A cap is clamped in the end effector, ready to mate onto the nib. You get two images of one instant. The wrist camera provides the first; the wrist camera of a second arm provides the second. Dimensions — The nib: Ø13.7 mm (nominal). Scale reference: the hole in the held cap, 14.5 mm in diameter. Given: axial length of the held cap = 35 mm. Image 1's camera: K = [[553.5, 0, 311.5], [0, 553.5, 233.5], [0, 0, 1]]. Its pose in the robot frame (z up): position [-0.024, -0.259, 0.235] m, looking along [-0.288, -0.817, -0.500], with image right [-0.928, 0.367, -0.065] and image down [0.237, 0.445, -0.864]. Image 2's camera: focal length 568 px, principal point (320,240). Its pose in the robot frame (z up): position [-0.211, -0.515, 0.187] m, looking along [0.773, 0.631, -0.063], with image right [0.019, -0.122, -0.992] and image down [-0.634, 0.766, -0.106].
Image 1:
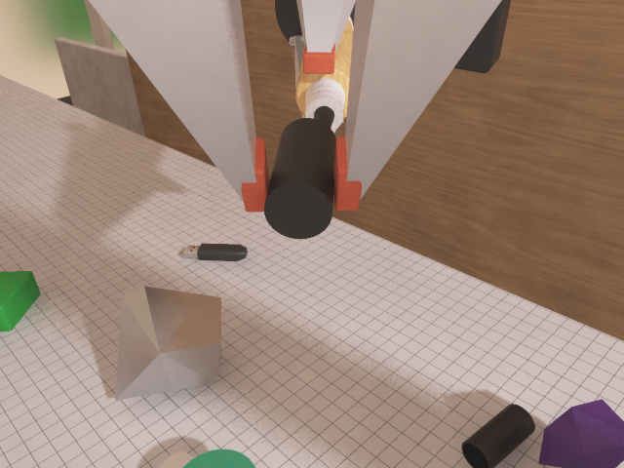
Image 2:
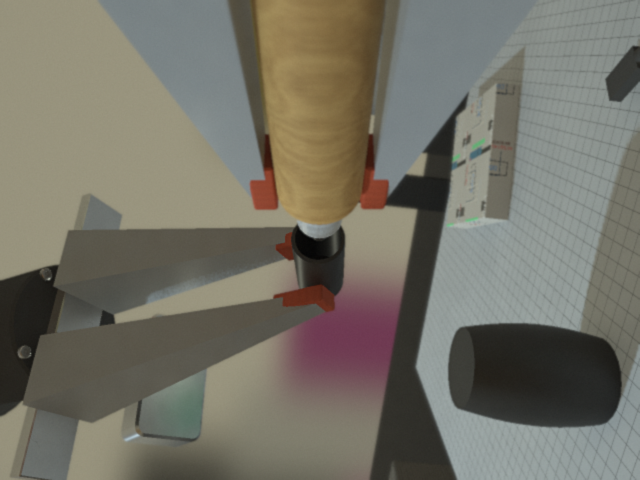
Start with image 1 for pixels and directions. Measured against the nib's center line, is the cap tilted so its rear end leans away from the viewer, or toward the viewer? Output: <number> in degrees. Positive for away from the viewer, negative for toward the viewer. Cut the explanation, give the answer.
+1
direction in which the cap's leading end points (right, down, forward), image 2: [-0.02, -0.42, -0.91]
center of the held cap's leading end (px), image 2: (318,238)
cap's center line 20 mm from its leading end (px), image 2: (319,263)
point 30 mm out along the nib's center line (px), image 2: (319,274)
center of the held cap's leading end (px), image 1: (308,143)
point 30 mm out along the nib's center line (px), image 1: (319,179)
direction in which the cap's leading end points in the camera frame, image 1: [0.07, -0.61, 0.79]
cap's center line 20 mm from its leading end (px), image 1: (303,179)
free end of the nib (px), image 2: (319,234)

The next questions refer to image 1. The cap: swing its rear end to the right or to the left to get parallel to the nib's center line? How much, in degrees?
1° right
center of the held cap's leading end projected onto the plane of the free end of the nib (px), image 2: (318,222)
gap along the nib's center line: 10.5 mm
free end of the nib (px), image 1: (323,129)
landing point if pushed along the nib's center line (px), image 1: (310,128)
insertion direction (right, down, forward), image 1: [0.05, -0.59, 0.81]
